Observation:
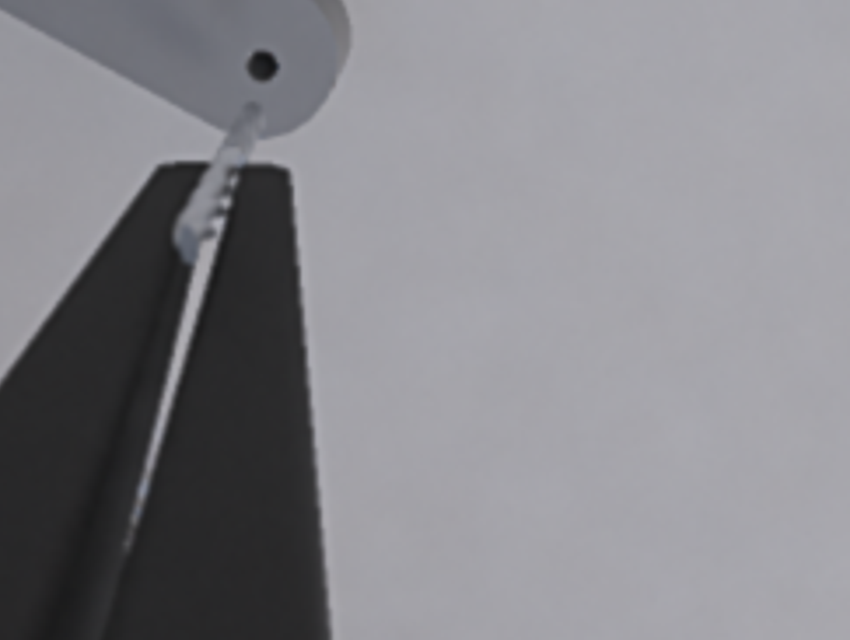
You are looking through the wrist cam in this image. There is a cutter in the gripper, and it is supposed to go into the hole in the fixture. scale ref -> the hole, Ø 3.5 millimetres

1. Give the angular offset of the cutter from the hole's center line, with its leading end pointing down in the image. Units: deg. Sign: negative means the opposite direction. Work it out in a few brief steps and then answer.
Leading end at [253, 115]
50 mm back along its center line: [203, 216]
If it were straight, that would be at [154, 246]
The difference has a component of 29.8 px up in the image
At about 12.37 px/mm, that's 29.8 / 12.37 = 2.4 mm
Its tail end leans asin(2.4 / 50) = 3° that way, so its leading end points down in the image
=> 3
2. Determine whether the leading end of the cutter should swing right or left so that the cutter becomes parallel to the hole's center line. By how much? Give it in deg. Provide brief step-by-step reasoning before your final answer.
Leading end at [253, 115]
50 mm back along its center line: [203, 216]
If it were straight, that would be at [154, 246]
The difference has a component of 49.4 px right
At about 12.71 px/mm, that's 49.4 / 12.71 = 3.9 mm
Its tail end leans asin(3.9 / 50) = 4° that way, so its leading end points left
=> 4 degrees right
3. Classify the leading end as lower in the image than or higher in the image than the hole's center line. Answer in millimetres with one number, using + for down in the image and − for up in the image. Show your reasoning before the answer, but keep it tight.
Leading end at [253, 115], hole at [261, 66]
Gap along the axis ≈ 7.6 mm
Pushed straight in, it lands at [263, 102]
Its miss has a component of 35.8 px down in the image
Scale that way ≈ 8.67 px/mm
Offset = 35.8 / 8.67 = 4.1 mm
=> 4.1
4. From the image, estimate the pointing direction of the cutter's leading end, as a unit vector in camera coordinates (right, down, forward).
[-0.02, -0.17, 0.99]
